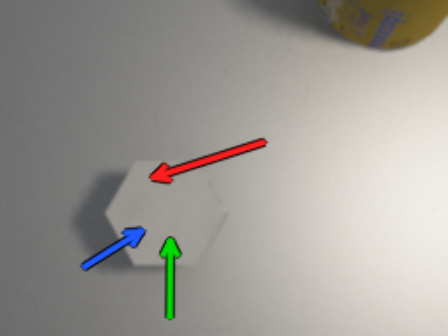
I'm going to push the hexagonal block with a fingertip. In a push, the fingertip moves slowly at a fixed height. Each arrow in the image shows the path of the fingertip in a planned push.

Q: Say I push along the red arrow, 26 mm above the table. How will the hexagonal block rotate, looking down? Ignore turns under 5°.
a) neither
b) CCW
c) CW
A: b
